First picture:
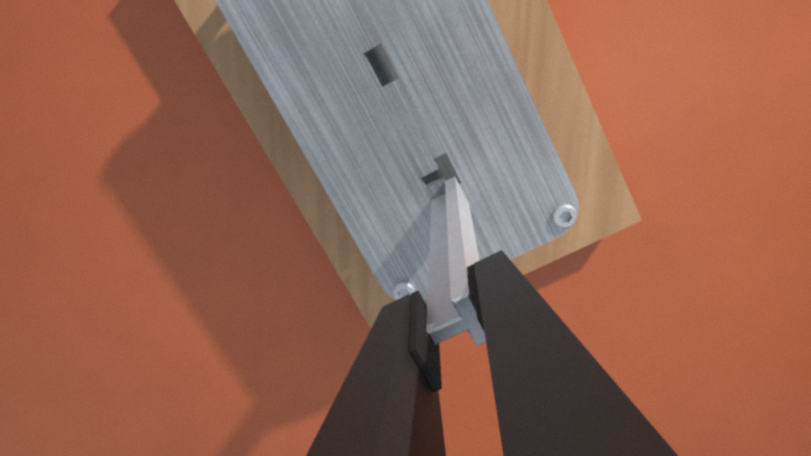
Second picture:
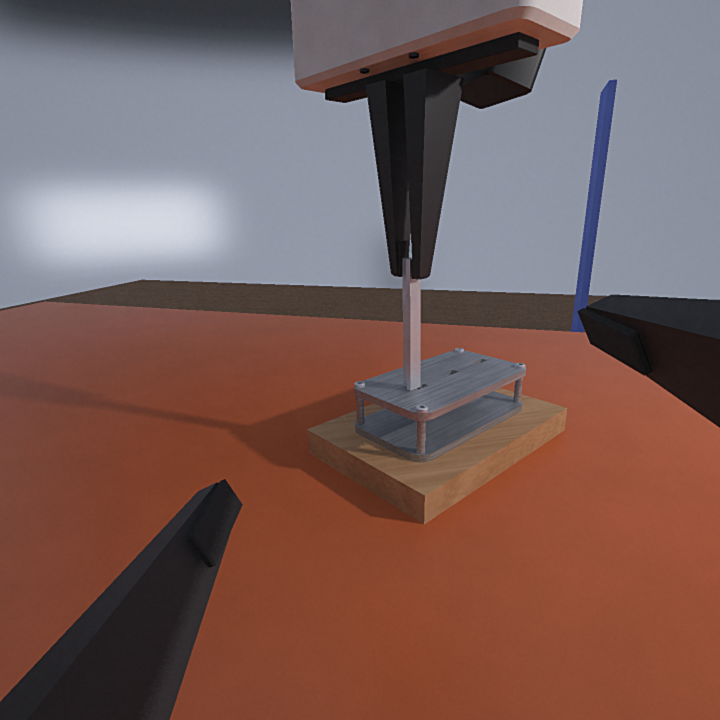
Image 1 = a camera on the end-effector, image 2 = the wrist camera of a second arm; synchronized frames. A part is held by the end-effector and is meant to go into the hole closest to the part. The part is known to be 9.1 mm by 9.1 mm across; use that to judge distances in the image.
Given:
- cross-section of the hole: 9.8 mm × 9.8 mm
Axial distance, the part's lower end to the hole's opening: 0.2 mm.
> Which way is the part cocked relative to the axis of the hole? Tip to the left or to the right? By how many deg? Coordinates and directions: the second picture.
Right, 1°
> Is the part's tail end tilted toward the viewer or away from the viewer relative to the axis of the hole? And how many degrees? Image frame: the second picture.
Away, 1°
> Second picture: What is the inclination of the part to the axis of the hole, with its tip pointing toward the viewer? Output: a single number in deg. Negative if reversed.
1
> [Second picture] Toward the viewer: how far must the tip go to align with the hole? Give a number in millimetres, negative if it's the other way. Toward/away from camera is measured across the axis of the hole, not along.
-4.8
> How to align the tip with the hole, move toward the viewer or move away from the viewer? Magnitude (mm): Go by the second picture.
Away, 4.8 mm
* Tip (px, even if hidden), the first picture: (447, 196)
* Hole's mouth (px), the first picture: (438, 175)
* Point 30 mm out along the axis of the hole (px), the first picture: (440, 203)
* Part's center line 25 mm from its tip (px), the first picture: (449, 223)
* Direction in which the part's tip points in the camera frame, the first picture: [0.05, -0.31, 0.95]
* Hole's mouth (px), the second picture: (417, 385)
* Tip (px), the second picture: (410, 387)
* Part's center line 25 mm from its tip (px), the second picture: (409, 349)
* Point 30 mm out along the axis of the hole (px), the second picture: (418, 340)
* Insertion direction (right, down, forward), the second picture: [0.02, 0.95, 0.31]
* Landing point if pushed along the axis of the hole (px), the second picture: (410, 387)
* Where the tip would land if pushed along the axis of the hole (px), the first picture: (447, 196)
